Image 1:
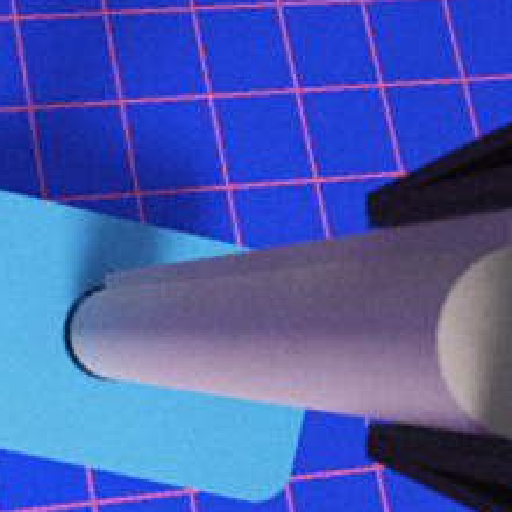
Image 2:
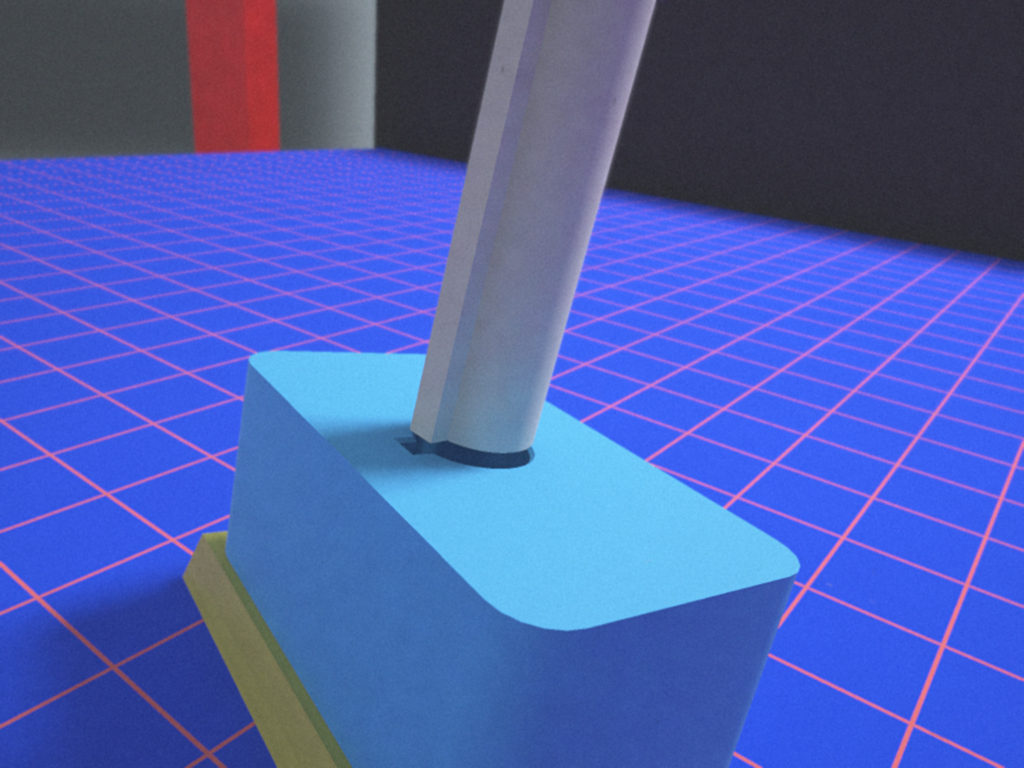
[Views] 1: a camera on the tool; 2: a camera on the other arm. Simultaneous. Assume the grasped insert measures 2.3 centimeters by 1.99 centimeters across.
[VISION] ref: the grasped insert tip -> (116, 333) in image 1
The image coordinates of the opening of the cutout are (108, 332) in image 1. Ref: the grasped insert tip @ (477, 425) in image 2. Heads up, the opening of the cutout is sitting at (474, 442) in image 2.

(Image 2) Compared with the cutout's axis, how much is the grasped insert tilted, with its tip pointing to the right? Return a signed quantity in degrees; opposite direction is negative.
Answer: -2

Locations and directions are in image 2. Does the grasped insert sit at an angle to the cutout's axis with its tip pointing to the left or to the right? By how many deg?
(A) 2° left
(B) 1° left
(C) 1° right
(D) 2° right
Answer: A

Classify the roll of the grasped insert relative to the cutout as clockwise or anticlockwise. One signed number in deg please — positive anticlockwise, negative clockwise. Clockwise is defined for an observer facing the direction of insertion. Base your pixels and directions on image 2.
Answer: +12

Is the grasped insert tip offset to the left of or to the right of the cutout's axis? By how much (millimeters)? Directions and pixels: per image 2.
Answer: 0.0 mm

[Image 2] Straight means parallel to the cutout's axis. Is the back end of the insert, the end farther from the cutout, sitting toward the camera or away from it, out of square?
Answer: Toward the camera

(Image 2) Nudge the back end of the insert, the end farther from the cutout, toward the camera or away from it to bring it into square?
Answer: Away from it
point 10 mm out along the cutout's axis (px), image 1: (134, 333)
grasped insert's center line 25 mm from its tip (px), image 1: (181, 334)
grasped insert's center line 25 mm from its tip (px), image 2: (512, 285)
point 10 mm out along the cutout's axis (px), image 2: (485, 387)
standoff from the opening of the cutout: 3.0 mm
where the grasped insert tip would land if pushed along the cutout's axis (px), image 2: (474, 442)
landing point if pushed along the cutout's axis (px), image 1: (108, 332)
